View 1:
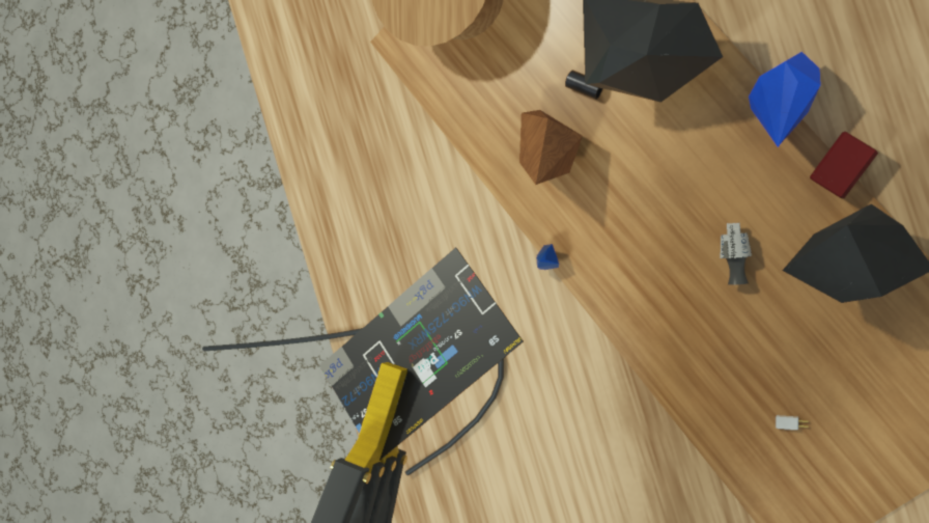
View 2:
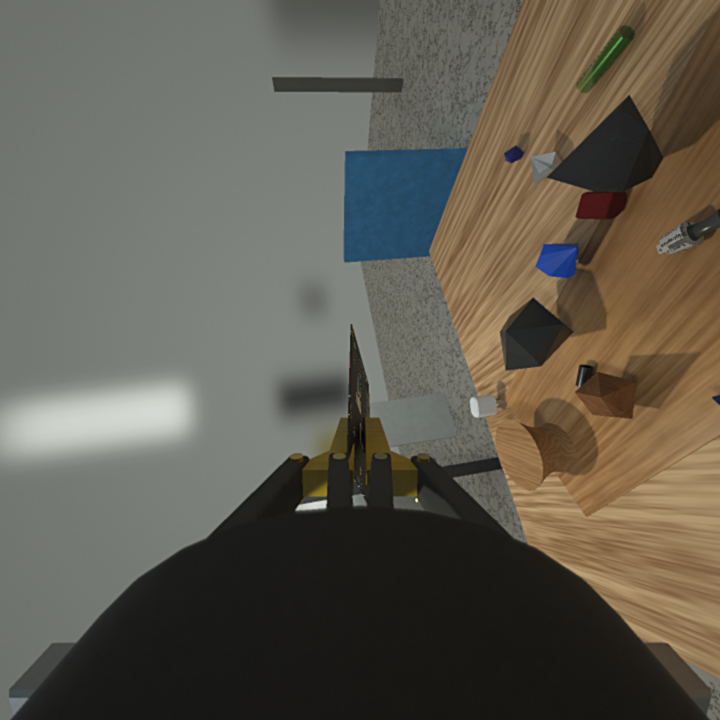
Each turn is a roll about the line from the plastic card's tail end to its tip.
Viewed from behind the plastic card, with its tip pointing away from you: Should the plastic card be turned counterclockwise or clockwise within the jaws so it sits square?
clockwise

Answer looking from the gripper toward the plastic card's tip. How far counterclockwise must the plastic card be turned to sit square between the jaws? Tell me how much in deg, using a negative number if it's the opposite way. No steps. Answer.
-12

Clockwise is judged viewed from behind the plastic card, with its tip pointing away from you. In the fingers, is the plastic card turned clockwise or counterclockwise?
counterclockwise

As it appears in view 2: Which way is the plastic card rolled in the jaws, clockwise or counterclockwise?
counterclockwise
